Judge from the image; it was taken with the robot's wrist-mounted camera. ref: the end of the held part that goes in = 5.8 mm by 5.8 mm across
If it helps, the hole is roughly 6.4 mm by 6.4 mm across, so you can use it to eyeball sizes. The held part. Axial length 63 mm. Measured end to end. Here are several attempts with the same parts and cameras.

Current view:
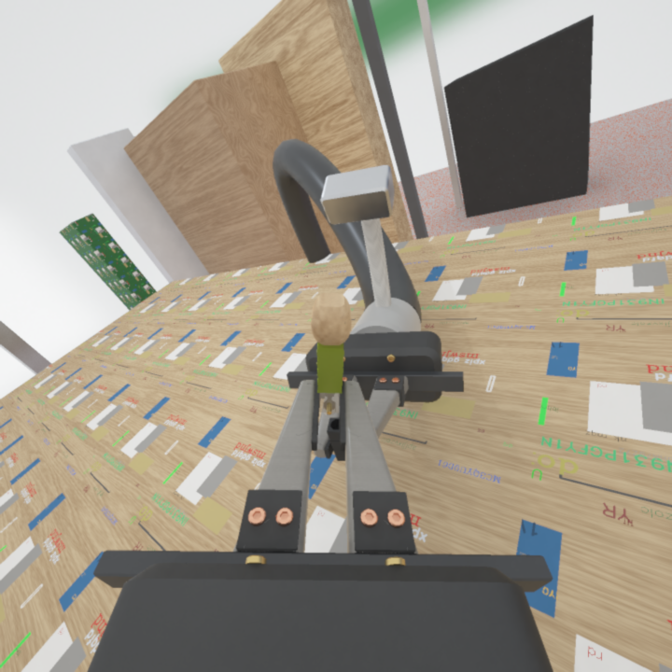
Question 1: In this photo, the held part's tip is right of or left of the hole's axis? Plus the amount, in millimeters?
left, 1.4 mm
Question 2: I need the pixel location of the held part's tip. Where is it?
[329, 410]

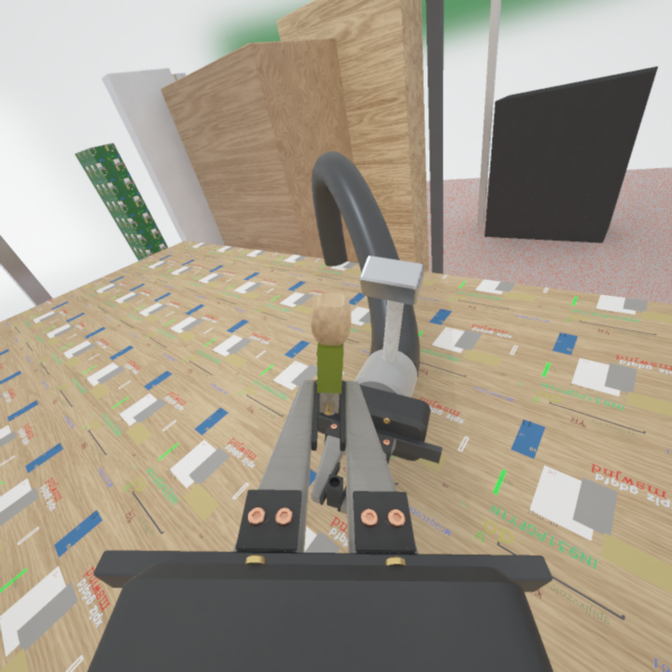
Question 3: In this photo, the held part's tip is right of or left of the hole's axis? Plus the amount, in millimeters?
left, 1.2 mm
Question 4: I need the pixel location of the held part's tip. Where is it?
[329, 410]

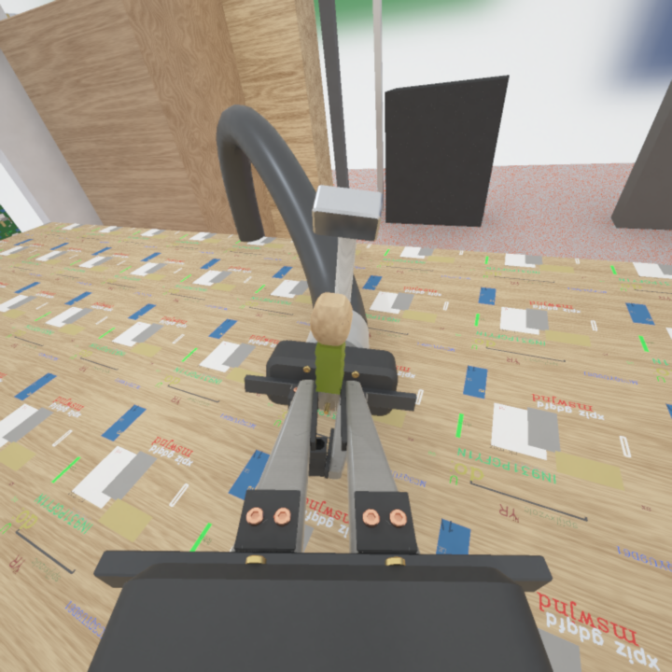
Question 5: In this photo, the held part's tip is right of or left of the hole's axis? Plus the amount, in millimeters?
right, 4.1 mm
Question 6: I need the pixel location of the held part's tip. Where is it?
[329, 410]

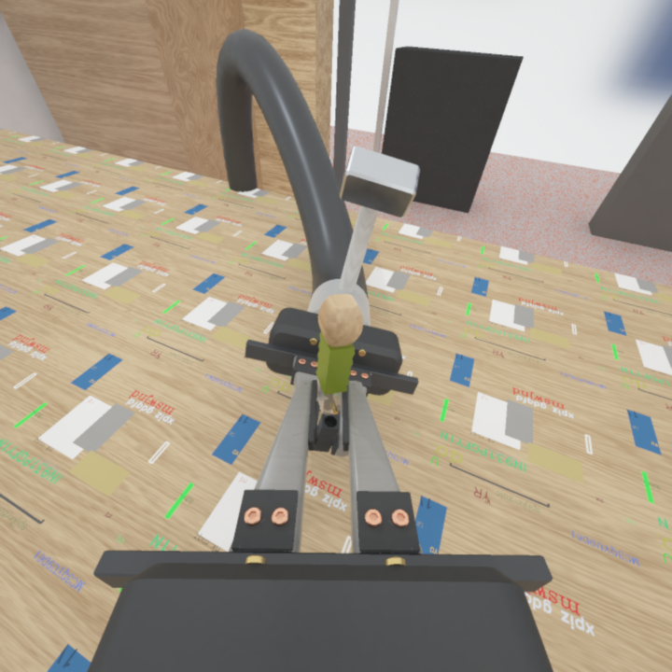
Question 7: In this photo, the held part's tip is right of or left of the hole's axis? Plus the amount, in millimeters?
left, 3.8 mm
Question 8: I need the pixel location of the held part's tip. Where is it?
[326, 410]

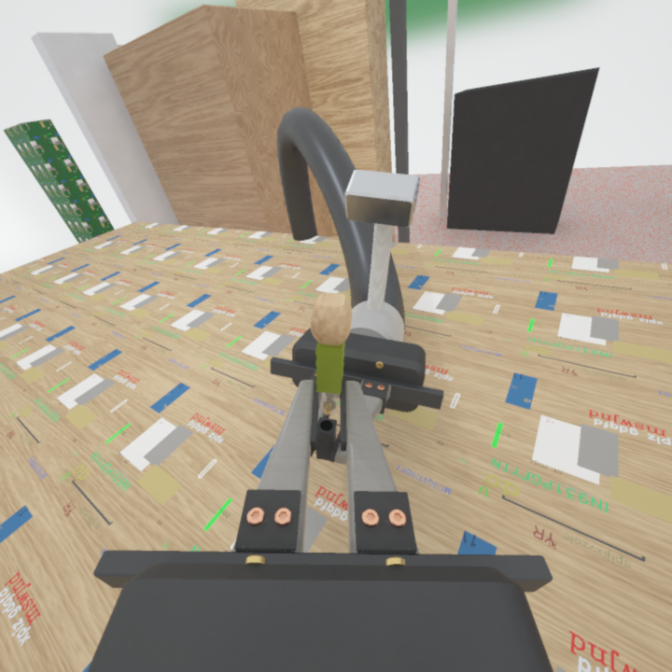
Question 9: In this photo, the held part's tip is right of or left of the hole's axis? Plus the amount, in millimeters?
right, 1.3 mm
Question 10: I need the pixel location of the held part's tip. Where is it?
[329, 410]

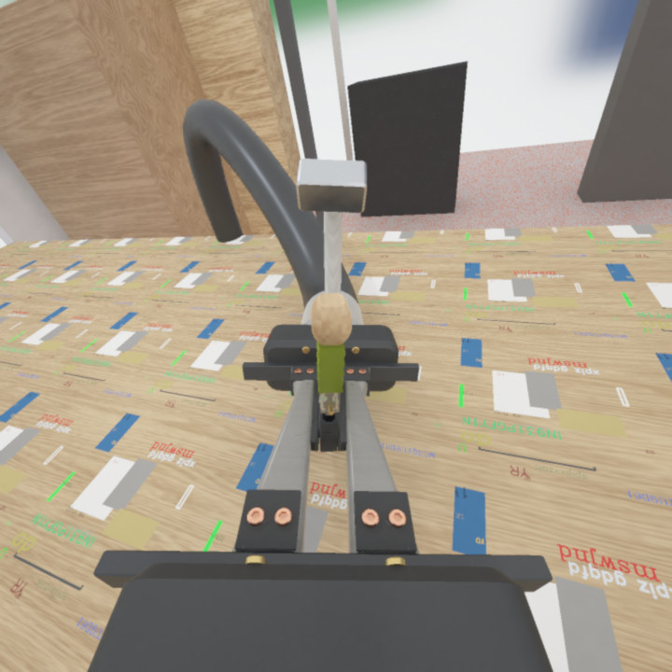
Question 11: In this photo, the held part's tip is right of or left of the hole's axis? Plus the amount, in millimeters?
0.0 mm
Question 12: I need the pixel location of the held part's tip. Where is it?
[329, 410]

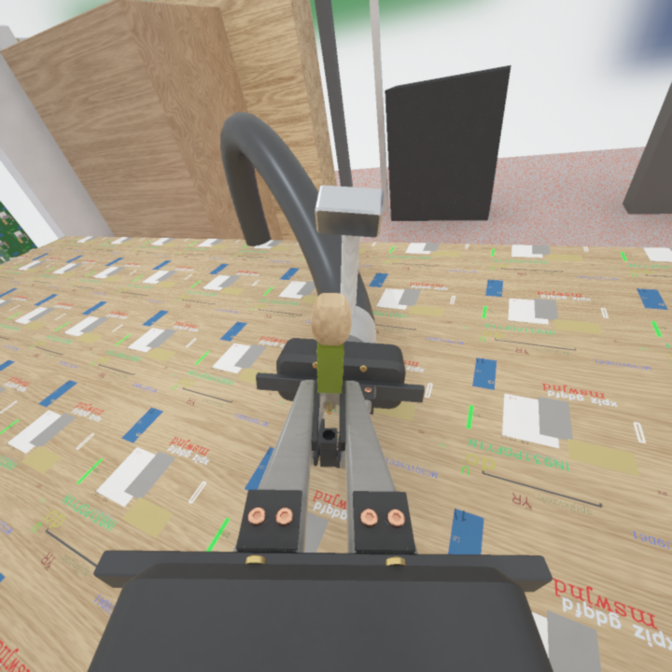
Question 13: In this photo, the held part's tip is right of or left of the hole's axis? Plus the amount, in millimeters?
0.0 mm
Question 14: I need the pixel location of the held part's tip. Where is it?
[329, 410]

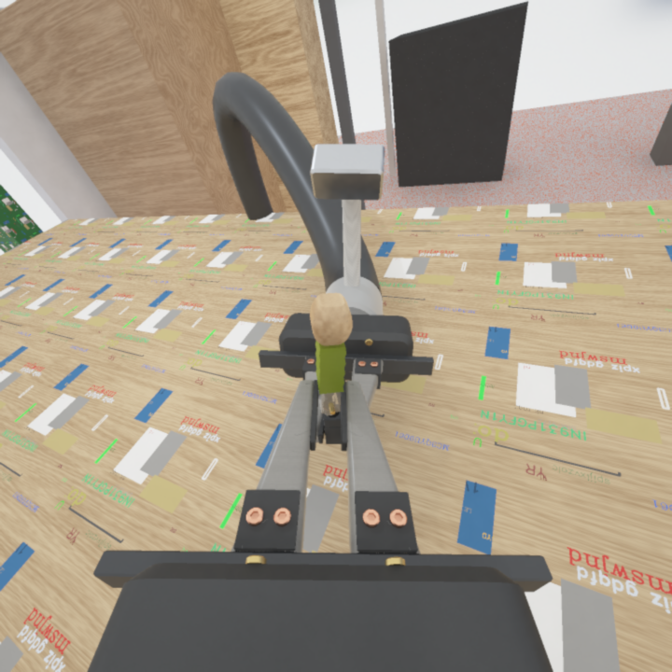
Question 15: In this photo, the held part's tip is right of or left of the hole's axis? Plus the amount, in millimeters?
left, 1.9 mm
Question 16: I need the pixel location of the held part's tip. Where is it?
[328, 410]
